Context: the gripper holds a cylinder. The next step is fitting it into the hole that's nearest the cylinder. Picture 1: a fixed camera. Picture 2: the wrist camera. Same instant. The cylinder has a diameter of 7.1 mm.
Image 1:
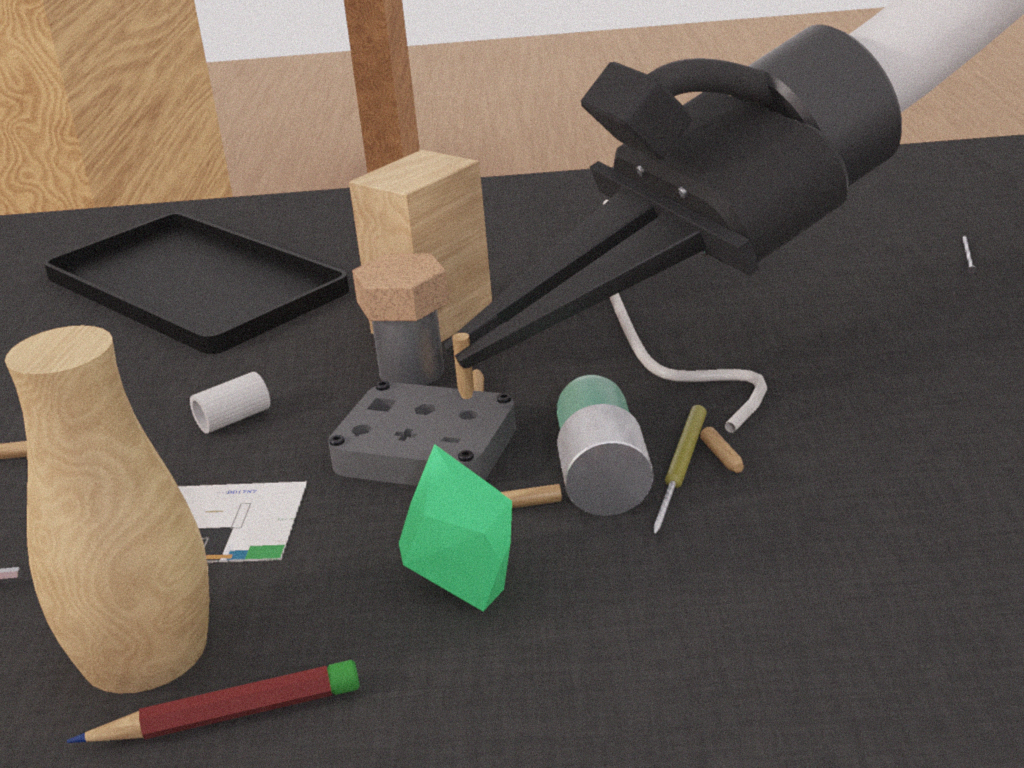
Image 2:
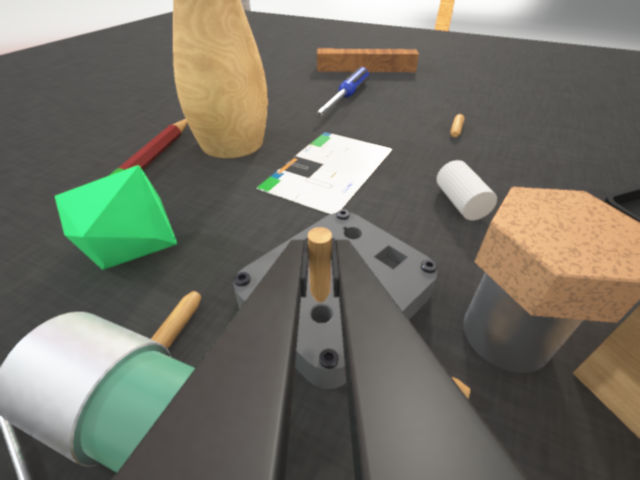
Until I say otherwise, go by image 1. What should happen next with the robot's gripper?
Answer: It's lined up and straight, so slide it straight in.
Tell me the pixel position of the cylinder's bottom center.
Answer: x=466, y=396
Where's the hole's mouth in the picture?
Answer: x=468, y=414
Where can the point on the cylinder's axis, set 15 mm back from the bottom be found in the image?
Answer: x=463, y=366
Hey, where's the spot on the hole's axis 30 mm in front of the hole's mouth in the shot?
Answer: x=462, y=354
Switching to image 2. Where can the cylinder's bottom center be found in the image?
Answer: x=320, y=297
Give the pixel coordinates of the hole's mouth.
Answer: x=321, y=313
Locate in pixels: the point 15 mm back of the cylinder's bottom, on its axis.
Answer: x=320, y=268
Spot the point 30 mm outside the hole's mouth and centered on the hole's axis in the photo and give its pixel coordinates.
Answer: x=321, y=256
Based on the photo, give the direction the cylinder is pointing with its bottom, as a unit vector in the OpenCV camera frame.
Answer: [0.01, 0.74, 0.67]
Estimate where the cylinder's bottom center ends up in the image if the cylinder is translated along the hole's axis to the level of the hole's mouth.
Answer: x=320, y=313
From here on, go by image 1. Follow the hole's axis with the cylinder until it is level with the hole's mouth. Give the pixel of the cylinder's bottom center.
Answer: x=468, y=414
